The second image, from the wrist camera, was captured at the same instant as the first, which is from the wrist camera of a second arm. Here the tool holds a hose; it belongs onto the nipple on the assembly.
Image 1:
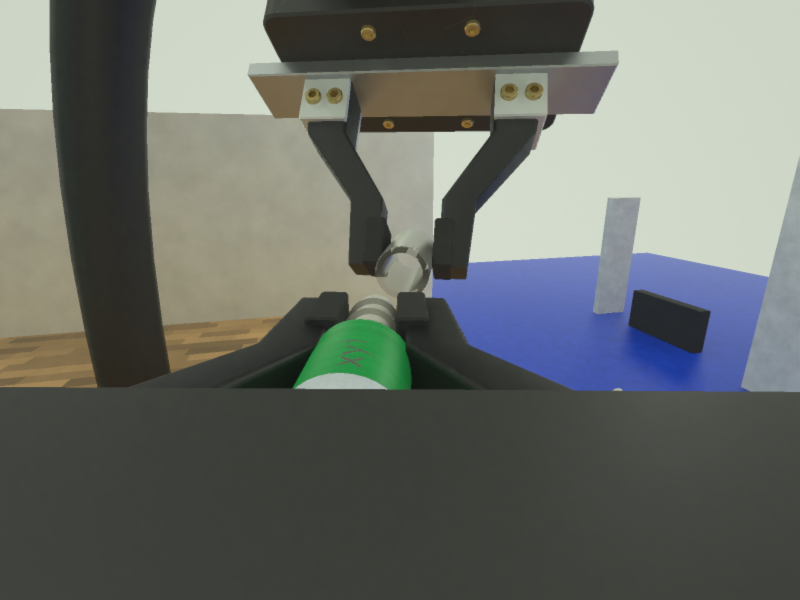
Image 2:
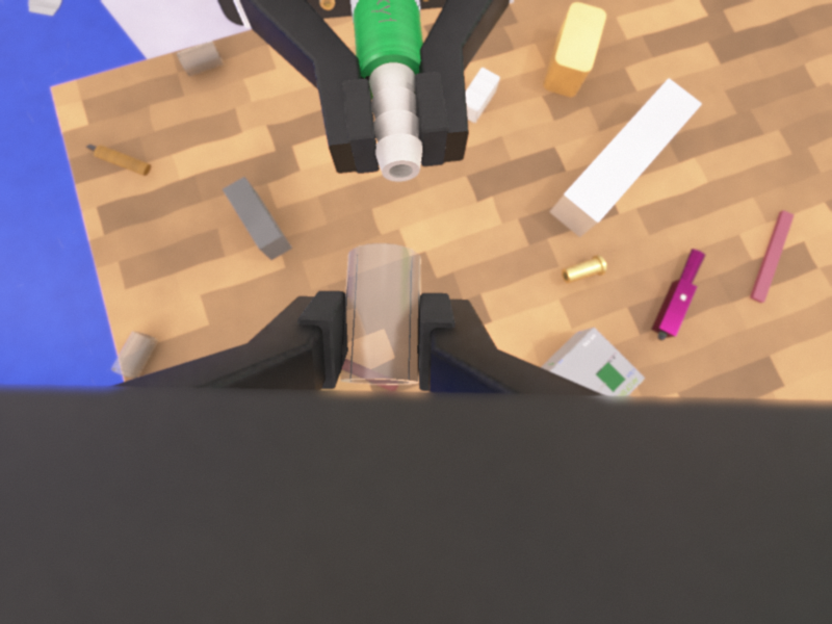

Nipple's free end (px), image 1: [376, 312]
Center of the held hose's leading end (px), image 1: [401, 273]
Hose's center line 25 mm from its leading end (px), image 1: [412, 253]
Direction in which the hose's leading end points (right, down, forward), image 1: [-0.15, 0.35, -0.93]
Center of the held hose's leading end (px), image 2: [384, 257]
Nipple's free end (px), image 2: [400, 171]
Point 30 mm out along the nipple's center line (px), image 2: [411, 288]
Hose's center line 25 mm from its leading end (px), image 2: [380, 368]
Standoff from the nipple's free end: 23.2 mm
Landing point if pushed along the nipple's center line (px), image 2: [377, 164]
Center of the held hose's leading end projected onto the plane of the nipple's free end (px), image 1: [398, 298]
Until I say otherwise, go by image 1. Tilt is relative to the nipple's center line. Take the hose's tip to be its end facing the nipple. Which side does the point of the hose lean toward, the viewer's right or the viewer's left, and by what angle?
The viewer's left, 6°
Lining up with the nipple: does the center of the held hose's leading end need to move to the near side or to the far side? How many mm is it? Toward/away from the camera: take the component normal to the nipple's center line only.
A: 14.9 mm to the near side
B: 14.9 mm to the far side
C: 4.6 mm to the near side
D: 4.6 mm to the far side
D
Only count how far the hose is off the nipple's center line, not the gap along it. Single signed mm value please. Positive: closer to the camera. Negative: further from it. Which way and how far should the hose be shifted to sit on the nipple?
-4.6
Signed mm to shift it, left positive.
4.6 mm
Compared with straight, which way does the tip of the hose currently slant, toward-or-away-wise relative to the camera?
Away from the camera
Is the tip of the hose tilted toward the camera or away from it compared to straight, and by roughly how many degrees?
Away from the camera, 2°
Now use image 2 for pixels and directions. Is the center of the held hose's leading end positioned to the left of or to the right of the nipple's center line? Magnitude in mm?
Left, 5.5 mm
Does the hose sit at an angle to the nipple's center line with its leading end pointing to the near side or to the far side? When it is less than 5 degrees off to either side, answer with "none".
none
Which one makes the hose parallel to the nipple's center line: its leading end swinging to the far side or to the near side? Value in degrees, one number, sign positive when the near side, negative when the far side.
1
